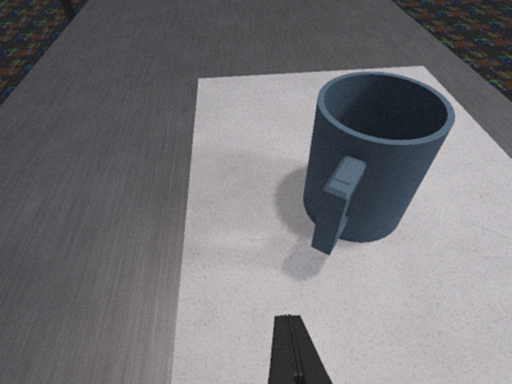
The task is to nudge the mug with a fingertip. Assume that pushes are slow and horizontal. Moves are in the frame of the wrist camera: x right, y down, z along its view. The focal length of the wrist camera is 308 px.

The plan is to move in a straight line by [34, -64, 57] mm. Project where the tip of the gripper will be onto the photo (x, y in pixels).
[338, 164]

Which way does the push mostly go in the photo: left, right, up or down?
up

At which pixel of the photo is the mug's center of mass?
[359, 172]

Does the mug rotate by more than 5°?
Yes
